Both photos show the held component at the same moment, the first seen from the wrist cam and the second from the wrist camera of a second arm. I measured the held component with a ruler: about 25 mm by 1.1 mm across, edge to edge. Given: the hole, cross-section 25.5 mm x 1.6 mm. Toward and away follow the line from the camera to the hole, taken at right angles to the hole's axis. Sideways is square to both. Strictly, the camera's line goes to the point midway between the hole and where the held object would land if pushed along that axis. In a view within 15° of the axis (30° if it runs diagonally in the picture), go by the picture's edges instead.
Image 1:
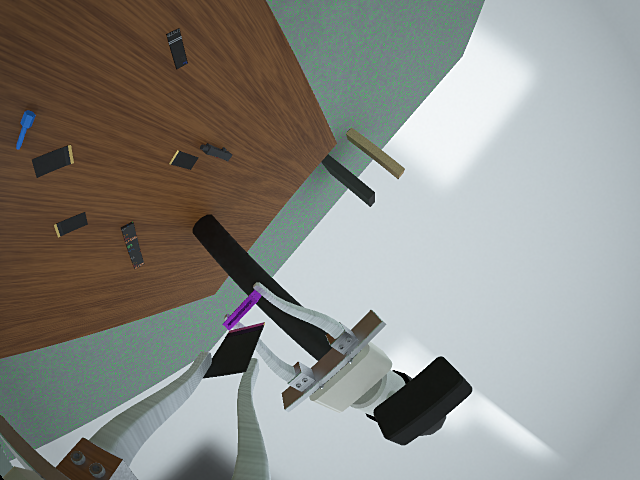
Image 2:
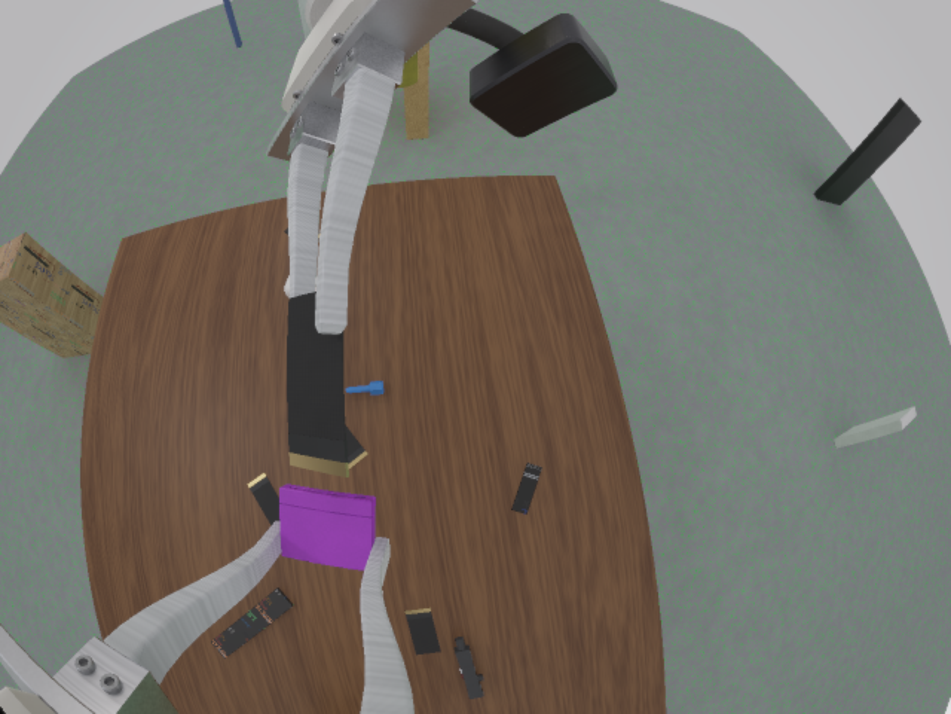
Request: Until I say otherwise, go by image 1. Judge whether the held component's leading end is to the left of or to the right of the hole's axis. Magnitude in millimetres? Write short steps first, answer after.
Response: Tip at (246, 327), hole at (239, 313)
Gap along the axis ≈ 8.5 mm
Pushed straight in, it lands at (249, 322)
Its miss has a component of 9.9 px to the right
Scale that way ≈ 1.47 px/mm
Offset = 9.9 / 1.47 = 6.7 mm
Final answer: 6.7 mm right
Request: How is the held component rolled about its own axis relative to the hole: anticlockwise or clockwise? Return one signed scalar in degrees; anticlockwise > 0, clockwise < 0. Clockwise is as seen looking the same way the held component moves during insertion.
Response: -28
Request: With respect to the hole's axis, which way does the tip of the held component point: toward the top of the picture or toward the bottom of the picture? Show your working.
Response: Tip at (246, 327)
50 mm back along its center line: (222, 373)
If it were straight, that would be at (223, 364)
The difference has a component of 9.3 px toward the bottom of the picture
At about 1.86 px/mm, that's 9.3 / 1.86 = 5.0 mm
Its tail end leans asin(5.0 / 50) = 6° that way, so its tip points toward the top of the picture
Final answer: Up
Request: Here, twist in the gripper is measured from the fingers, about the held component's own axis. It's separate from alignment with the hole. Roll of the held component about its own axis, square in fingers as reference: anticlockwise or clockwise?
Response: Anticlockwise
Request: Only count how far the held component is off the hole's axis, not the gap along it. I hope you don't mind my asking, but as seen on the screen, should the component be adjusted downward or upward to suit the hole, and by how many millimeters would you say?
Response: Upward, 6.2 mm
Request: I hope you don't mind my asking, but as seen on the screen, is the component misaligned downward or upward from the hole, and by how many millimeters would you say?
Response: Downward, 6.2 mm
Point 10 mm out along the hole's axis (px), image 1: (235, 318)
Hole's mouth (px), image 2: (326, 492)
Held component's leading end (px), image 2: (317, 470)
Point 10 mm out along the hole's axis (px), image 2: (327, 461)
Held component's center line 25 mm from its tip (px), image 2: (313, 384)
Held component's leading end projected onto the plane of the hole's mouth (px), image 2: (317, 499)
